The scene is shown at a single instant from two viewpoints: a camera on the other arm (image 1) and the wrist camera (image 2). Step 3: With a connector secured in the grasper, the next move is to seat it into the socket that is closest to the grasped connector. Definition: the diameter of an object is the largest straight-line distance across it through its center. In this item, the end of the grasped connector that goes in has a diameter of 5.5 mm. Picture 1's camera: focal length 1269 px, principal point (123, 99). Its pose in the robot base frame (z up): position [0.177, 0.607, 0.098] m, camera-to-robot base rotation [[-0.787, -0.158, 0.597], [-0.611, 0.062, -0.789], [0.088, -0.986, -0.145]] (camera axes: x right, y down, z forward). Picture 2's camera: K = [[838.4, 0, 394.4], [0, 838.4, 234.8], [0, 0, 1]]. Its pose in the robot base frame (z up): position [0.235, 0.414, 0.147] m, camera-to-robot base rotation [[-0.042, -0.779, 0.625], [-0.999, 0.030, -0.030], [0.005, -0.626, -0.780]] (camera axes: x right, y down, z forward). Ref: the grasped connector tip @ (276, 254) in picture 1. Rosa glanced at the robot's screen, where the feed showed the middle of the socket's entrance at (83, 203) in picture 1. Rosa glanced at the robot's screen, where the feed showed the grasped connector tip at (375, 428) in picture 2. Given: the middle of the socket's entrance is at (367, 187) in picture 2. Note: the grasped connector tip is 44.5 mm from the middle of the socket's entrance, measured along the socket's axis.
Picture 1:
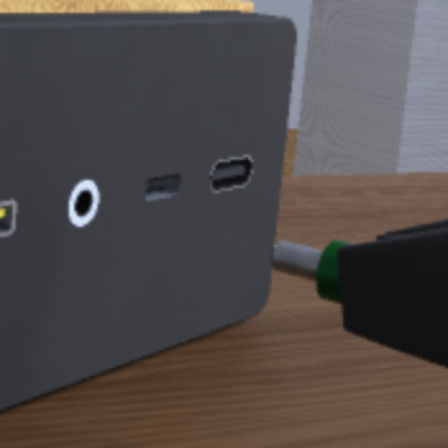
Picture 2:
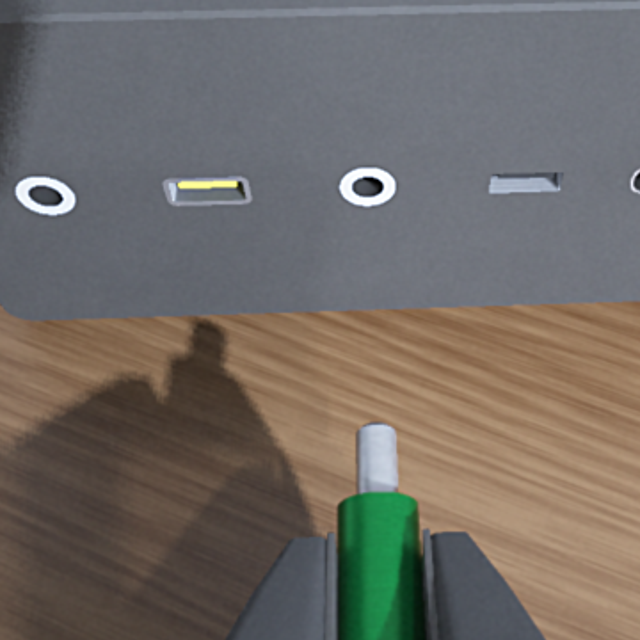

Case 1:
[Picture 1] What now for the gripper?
It's lined up and straight, so guide it straight in.

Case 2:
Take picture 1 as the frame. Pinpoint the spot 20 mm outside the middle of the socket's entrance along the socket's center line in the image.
(164, 225)

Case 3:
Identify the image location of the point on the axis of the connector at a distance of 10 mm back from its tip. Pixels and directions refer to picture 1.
(325, 268)

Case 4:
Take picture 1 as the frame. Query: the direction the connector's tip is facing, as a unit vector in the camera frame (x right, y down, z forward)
[-0.79, -0.16, 0.60]

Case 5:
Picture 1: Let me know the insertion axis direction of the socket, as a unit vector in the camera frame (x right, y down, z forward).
[-0.79, -0.16, 0.60]

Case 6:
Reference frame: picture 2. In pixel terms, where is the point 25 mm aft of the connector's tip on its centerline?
(381, 623)

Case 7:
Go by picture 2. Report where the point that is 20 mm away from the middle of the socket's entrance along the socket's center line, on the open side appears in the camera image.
(370, 282)

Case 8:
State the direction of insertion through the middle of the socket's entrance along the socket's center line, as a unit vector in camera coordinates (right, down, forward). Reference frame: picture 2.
[-0.04, -0.78, 0.63]

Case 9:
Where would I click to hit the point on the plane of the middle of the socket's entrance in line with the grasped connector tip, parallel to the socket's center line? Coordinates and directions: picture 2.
(368, 187)

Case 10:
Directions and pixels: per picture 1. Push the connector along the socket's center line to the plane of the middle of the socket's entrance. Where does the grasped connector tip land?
(83, 202)

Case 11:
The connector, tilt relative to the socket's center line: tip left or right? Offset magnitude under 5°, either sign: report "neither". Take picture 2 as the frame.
neither
